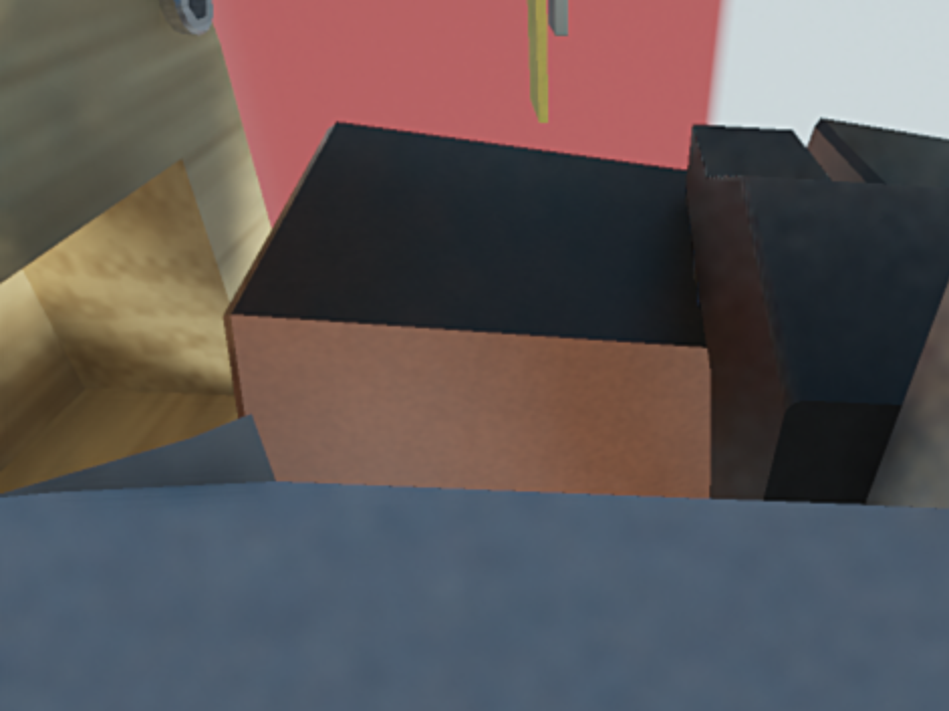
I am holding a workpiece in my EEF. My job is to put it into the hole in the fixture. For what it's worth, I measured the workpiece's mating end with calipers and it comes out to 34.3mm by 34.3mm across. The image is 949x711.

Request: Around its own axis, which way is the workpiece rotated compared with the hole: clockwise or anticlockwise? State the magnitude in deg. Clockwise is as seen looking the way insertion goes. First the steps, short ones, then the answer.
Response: Across its tip, its midline runs from (286,202) to (306,458)
Matched to the hole, that would run from (286,201) to (306,460)
So it's rolled about 1° anticlockwise
=> anticlockwise, 1°
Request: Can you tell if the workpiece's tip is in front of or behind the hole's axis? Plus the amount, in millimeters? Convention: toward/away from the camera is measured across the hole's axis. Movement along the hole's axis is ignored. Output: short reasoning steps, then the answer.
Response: Tip at (297,347), hole at (139,385)
Gap along the axis ≈ 16.2 mm
Pushed straight in, it lands at (131,339)
Its miss has a component of 14.1 px toward the viewer
Scale that way ≈ 6.96 px/mm
Offset = 14.1 / 6.96 = 2.0 mm
=> in front, 2.0 mm
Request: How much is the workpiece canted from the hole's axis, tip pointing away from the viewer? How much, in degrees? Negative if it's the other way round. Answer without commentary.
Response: -13
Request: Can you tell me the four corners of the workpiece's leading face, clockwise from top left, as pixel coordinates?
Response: (327,130), (336,363), (264,593), (222,316)
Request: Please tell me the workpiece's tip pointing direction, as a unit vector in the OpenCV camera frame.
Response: [-0.96, -0.09, -0.25]
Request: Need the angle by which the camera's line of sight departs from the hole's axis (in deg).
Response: 56°
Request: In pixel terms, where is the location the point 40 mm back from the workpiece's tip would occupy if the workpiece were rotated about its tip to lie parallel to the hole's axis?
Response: (696,366)
